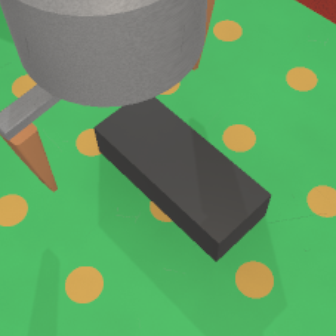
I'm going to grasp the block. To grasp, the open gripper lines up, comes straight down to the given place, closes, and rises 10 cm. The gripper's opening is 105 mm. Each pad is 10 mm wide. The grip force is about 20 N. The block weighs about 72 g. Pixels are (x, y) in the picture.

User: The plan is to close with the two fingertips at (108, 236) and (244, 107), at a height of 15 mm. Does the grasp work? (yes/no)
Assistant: yes
